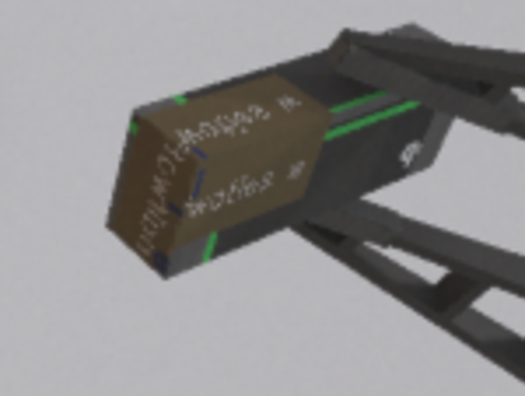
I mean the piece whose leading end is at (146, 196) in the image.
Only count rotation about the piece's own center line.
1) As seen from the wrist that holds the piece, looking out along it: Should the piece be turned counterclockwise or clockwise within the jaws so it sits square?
Counterclockwise
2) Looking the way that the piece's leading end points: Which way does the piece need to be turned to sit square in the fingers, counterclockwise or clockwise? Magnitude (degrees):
Counterclockwise, 16°
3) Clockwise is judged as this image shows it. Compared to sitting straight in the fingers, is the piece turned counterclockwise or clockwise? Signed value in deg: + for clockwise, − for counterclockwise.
-16
